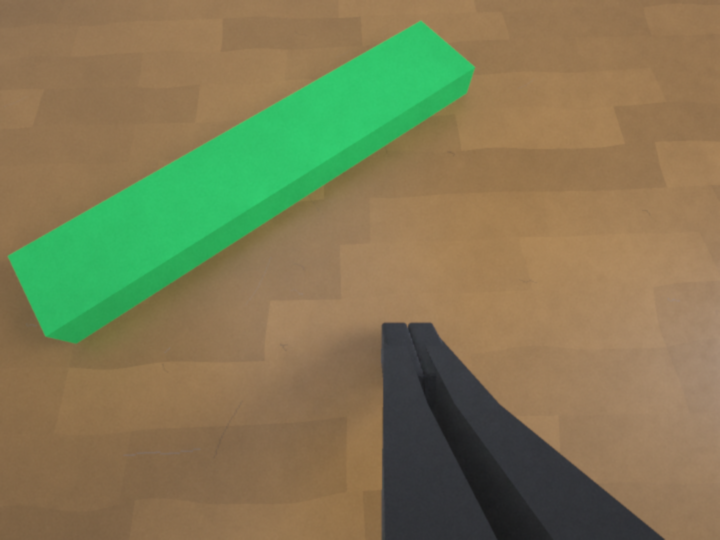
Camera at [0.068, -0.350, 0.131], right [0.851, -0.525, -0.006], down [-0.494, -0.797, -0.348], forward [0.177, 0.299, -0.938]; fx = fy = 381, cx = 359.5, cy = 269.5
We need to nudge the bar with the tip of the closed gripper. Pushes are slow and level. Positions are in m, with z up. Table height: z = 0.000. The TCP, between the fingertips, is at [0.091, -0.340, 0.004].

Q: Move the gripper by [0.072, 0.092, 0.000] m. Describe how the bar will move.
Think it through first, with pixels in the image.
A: The push goes from [406, 343] to [424, 77].
In the image, it goes mostly up.
The center of mass is at [268, 163]. Projected to the push's height, it's at [270, 167].
The push's line passes right of the center of mass.
Pushing up, right of the center of mass, turns it counterclockwise.
Answer: It slides, and turns counterclockwise by about 10° (seen from above).
